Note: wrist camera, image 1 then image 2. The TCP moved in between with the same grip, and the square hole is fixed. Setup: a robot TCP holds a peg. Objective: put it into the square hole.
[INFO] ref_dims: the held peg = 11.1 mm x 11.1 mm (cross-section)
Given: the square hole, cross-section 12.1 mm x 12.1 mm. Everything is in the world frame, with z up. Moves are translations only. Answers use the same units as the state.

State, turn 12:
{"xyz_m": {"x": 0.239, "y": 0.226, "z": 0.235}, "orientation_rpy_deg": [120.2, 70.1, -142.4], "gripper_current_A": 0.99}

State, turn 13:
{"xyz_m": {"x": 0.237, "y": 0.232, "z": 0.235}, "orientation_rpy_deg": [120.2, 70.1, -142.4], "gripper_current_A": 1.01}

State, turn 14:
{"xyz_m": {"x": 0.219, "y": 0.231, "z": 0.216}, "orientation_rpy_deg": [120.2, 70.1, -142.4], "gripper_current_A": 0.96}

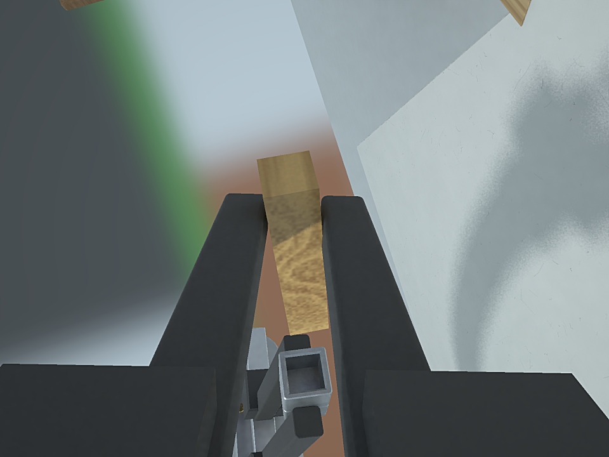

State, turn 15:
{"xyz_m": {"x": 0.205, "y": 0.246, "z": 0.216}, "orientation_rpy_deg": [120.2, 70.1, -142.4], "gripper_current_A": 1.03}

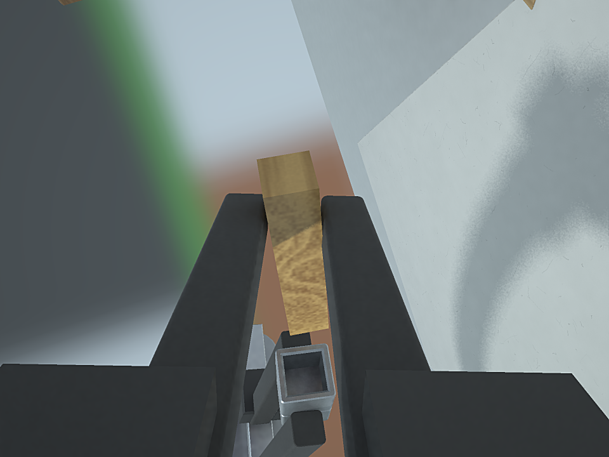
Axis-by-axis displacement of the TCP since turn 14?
{"x": -0.014, "y": 0.015, "z": 0.000}
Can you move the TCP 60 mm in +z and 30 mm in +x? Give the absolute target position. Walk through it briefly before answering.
Now at {"x": 0.205, "y": 0.246, "z": 0.216}
Move by {"x": 0.030, "y": 0.000, "z": 0.060}
x: 0.205 + 0.030 = 0.235
y: 0.246 + 0.000 = 0.246
z: 0.216 + 0.060 = 0.276
Final answer: {"x": 0.235, "y": 0.246, "z": 0.276}
